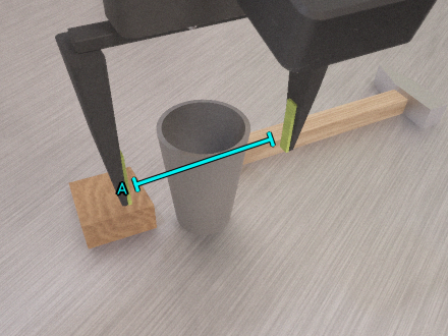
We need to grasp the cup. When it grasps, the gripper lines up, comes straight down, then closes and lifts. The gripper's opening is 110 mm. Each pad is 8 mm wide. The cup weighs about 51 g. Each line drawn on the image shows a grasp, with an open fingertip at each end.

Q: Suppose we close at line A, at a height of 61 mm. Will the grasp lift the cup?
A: Yes.
